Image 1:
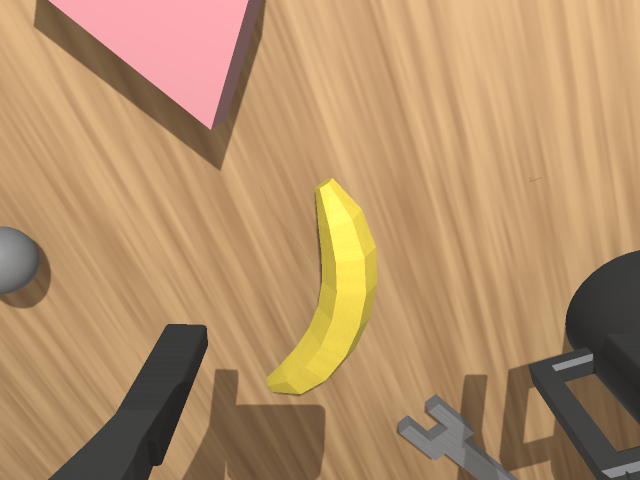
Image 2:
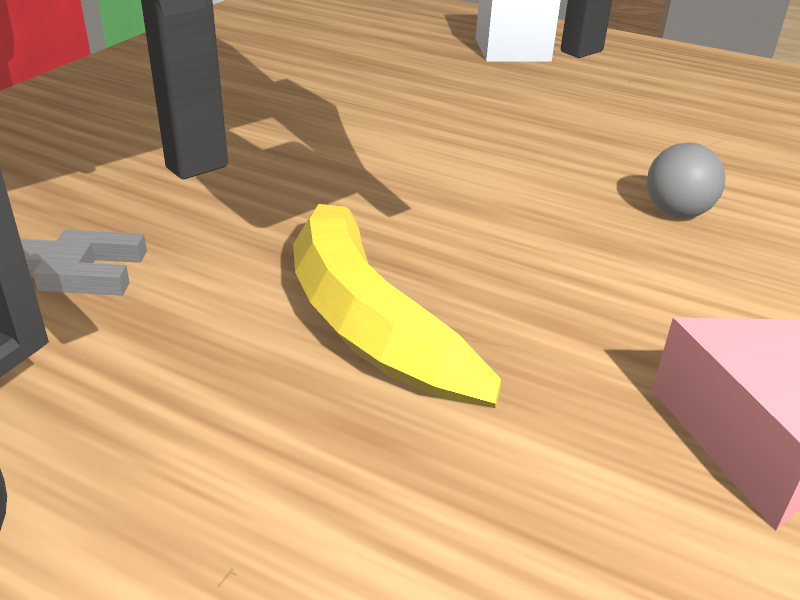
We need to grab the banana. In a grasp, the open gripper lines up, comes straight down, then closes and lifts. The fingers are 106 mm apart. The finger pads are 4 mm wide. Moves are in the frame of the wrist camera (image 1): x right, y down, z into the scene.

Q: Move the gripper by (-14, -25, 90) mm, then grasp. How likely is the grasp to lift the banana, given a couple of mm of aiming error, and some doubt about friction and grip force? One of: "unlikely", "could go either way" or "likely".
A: likely

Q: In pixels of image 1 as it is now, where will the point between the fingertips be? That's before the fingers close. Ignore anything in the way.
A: (340, 243)

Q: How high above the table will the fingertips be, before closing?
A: 4 mm
